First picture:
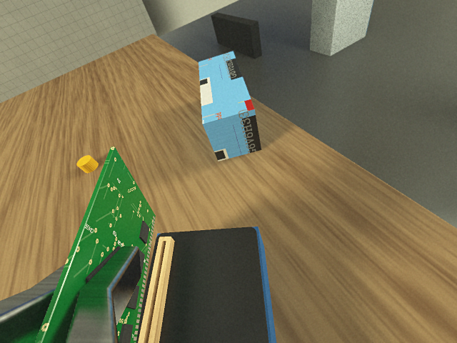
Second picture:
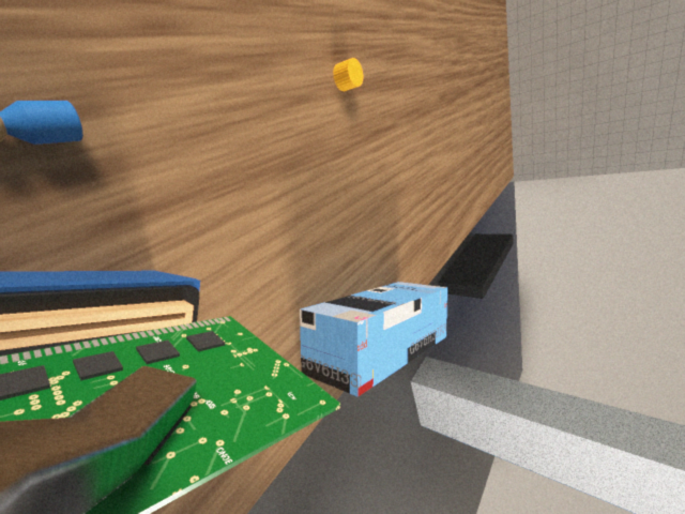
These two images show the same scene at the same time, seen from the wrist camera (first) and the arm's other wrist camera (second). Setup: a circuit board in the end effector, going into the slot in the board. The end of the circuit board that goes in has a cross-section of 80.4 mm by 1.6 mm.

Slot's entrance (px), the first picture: [150, 319]
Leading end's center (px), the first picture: [142, 291]
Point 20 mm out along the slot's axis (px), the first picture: [131, 314]
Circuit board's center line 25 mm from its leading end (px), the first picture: [122, 279]
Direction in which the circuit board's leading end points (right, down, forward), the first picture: [0.00, 0.63, 0.78]
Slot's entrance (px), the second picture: [47, 330]
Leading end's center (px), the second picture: [102, 340]
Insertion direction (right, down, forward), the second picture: [-0.76, -0.19, 0.62]
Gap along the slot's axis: 14 mm
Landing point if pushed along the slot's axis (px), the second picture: [89, 325]
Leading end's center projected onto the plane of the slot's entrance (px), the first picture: [153, 296]
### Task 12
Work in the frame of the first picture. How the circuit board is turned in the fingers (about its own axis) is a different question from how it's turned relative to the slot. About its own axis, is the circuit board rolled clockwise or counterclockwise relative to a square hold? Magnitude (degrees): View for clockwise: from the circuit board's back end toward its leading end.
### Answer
5 degrees counterclockwise
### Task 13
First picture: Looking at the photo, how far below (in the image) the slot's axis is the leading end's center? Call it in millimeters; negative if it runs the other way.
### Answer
-10
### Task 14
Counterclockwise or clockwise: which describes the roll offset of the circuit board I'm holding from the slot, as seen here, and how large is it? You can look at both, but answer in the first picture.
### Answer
Counterclockwise, 3°.
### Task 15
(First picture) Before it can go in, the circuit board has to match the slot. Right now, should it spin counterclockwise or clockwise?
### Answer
clockwise
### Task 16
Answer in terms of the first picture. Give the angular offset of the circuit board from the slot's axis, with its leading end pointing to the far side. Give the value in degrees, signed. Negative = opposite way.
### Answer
7
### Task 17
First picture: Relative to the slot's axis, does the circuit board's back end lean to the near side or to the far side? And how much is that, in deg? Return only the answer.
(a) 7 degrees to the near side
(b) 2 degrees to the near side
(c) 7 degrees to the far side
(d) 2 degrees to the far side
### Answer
a
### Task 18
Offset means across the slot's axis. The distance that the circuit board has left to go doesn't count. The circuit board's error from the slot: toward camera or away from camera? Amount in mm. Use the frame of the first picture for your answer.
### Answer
Away from camera, 3 mm.
